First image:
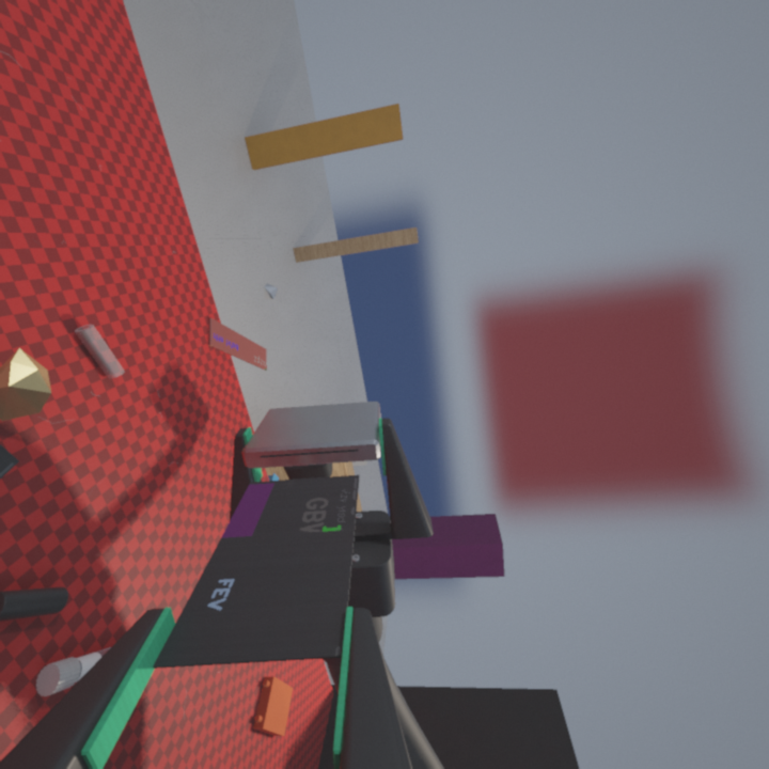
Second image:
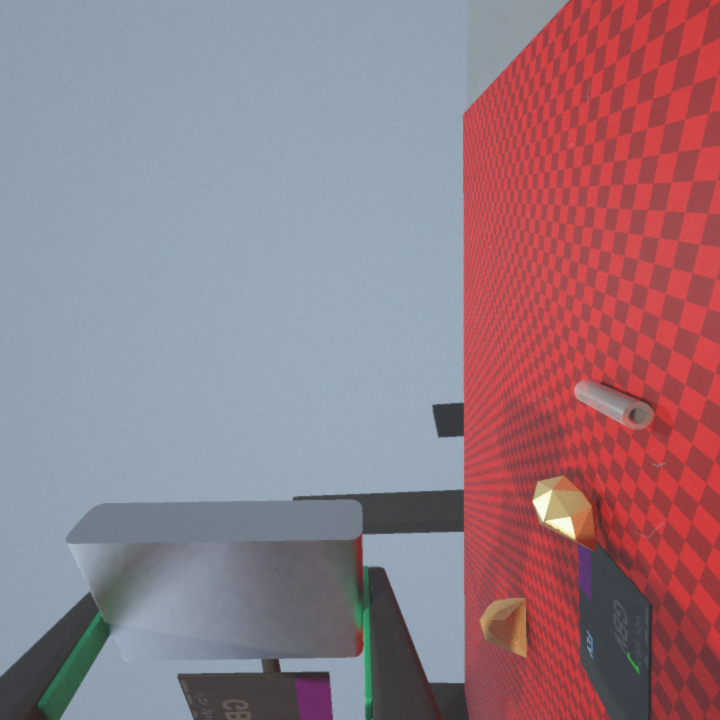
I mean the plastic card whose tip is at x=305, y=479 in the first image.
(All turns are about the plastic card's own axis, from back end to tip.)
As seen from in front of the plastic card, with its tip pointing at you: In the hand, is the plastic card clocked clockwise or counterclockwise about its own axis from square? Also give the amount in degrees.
Clockwise, 5°

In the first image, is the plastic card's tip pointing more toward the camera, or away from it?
Away

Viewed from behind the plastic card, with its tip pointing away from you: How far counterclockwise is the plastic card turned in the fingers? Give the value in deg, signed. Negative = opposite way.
5
